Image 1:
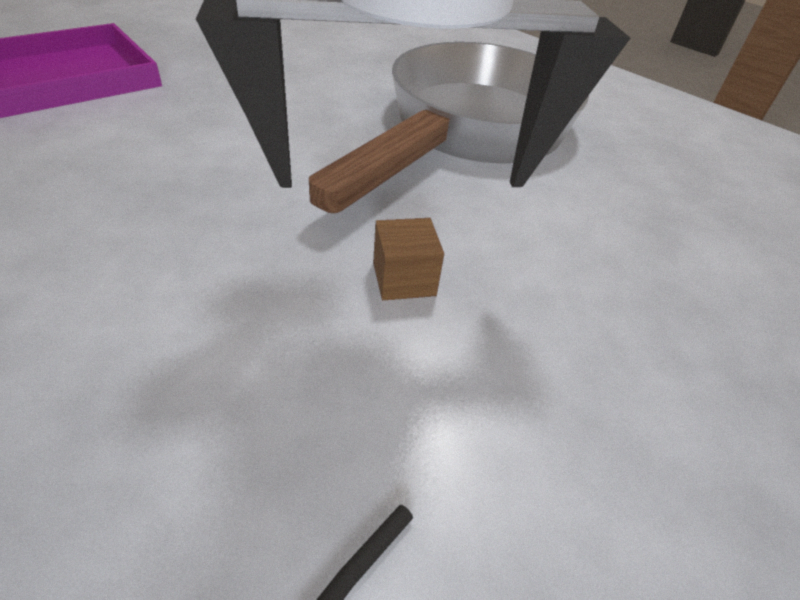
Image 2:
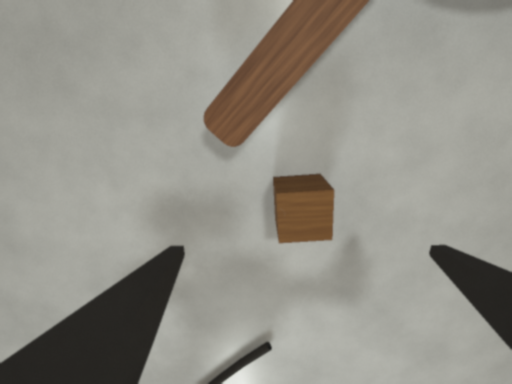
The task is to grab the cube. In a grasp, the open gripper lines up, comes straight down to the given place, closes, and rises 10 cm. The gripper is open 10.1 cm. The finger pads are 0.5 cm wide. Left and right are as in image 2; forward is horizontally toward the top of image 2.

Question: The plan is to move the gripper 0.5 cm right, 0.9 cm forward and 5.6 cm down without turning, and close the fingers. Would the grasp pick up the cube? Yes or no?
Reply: Yes

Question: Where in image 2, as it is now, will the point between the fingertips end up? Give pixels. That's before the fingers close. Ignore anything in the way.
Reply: (298, 184)

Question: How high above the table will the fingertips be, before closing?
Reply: 0.3 cm

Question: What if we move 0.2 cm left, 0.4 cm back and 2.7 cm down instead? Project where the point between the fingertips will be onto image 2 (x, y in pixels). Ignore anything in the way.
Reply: (293, 227)

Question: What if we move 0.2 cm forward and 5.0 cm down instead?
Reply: (291, 200)

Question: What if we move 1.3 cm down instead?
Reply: (301, 233)

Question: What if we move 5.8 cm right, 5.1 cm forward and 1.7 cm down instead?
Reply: (453, 118)

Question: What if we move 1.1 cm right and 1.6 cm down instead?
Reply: (324, 230)

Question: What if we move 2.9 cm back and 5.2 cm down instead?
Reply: (288, 242)
